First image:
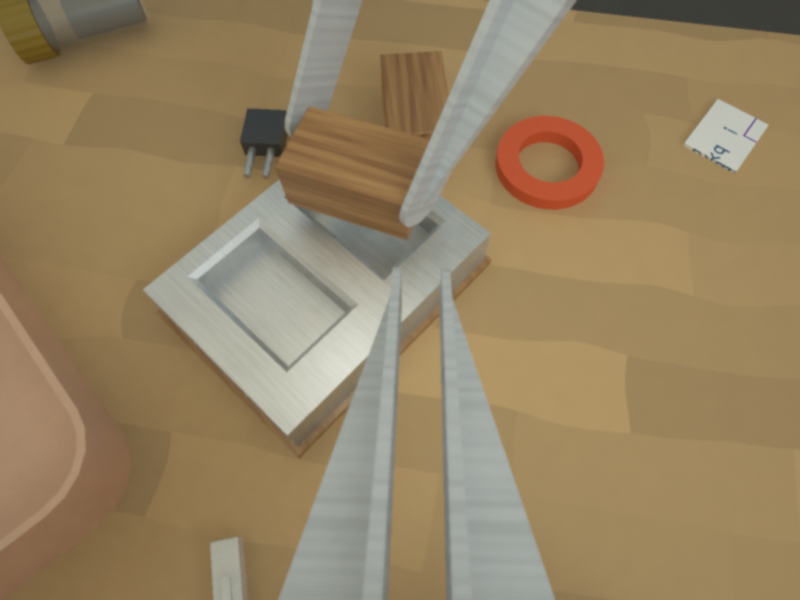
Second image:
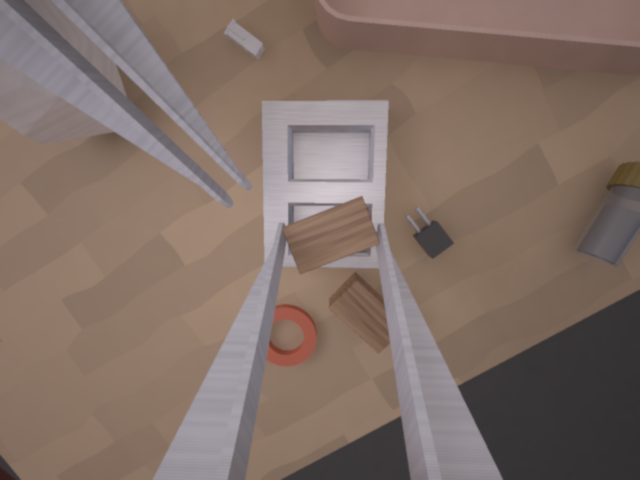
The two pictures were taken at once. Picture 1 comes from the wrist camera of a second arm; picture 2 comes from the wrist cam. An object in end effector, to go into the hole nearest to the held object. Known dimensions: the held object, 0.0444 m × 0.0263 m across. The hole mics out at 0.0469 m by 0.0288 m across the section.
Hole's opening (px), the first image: (364, 209)
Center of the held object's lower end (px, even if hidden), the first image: (361, 192)
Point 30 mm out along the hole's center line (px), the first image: (358, 155)
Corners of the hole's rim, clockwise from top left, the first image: (291, 197), (346, 151), (438, 221), (383, 273)
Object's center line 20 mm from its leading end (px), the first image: (355, 156)
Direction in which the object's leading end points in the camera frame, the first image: [0.04, 0.41, 0.91]
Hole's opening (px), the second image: (329, 229)
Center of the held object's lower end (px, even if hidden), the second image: (330, 232)
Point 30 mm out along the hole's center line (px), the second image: (328, 236)
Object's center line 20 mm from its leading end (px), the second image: (330, 235)
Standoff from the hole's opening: 9.3 mm
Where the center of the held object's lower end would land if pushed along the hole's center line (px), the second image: (330, 230)
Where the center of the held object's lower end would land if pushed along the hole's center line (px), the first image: (363, 207)
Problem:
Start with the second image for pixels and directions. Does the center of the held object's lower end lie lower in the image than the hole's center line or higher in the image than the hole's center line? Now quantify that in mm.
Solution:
Lower, 0.3 mm
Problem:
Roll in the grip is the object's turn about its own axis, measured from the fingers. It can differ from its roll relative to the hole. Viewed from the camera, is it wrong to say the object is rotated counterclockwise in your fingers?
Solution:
No
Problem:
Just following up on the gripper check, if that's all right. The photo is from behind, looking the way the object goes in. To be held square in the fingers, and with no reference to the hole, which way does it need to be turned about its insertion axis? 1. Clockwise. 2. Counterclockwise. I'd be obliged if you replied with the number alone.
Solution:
1
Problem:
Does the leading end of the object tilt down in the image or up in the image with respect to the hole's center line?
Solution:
Down
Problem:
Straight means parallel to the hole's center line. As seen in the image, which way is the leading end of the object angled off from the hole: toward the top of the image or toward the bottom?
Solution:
bottom
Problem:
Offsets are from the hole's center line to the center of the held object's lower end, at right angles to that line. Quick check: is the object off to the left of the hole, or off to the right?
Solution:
It's off to the right.
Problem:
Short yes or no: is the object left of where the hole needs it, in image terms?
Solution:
No
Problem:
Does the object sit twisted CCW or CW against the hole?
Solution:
It sits twisted 22° CCW.
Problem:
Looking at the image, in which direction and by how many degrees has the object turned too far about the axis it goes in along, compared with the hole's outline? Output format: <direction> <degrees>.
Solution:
counterclockwise 22
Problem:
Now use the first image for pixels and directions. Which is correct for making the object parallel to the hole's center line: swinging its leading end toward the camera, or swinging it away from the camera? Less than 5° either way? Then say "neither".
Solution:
neither
